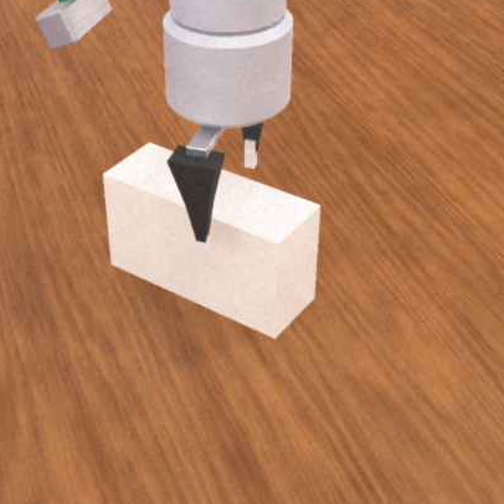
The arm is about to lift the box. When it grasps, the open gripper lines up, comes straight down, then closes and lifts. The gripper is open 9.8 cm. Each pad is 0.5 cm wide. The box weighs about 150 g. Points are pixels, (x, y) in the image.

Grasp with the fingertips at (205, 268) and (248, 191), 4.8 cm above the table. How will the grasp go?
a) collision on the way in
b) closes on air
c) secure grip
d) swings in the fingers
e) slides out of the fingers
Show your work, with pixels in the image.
Way in: clear.
The fingers overlap it by 3.2 cm from their tips.
Width at the pads: 5.4 cm
Once gripped, the pads press on it about 15° from head-on.
Weight: about 150 g
Center of mass: (209, 236), 1.3 cm horizontally from the middle of where it's gripped
The pads can hold that.
Answer: c
